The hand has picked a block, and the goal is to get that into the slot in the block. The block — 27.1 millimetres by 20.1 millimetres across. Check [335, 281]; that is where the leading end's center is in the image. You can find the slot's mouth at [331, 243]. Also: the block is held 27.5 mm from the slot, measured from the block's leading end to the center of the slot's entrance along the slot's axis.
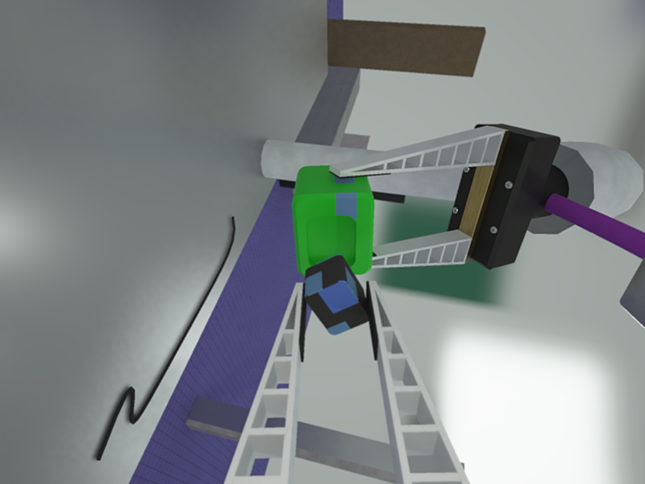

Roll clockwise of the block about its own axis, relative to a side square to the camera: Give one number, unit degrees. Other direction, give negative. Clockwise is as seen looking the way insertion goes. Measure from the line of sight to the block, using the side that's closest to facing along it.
-23
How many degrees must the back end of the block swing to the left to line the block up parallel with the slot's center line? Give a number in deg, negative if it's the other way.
2
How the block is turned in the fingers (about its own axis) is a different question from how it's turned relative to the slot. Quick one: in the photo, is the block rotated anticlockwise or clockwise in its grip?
It's rotated anticlockwise in its grip.
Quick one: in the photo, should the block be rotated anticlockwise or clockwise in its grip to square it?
It should be rotated clockwise in its grip.
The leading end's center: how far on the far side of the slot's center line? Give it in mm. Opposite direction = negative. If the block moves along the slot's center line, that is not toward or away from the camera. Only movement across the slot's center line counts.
4.8
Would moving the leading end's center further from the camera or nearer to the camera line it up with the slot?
nearer
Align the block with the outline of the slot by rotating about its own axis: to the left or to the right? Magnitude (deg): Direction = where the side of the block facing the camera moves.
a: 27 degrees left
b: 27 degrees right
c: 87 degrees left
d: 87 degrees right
b
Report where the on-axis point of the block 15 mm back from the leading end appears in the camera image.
[337, 301]
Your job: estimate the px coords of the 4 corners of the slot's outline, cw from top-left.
[305, 216], [356, 214], [355, 267], [308, 269]
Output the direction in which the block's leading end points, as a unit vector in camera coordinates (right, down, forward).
[-0.03, -0.52, 0.85]
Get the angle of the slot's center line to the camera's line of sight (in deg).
31
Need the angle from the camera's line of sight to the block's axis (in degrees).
38
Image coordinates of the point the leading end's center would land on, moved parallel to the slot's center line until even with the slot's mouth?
[333, 250]
